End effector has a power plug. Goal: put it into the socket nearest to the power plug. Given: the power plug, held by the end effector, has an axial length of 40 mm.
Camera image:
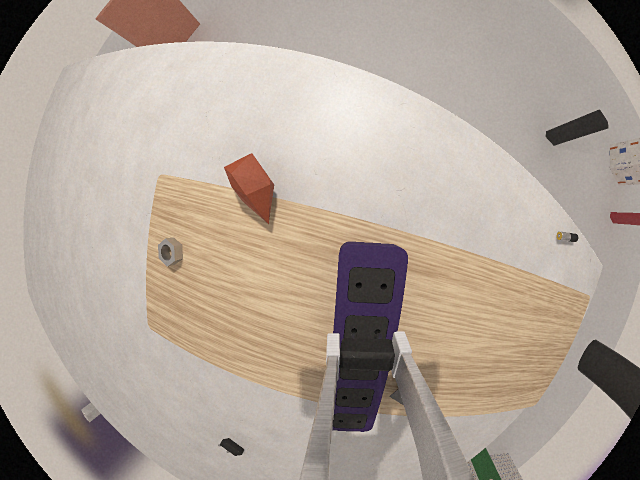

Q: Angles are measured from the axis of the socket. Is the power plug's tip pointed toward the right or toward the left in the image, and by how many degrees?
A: Toward the right, 4°
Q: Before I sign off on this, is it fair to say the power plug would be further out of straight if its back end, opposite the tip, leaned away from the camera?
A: No
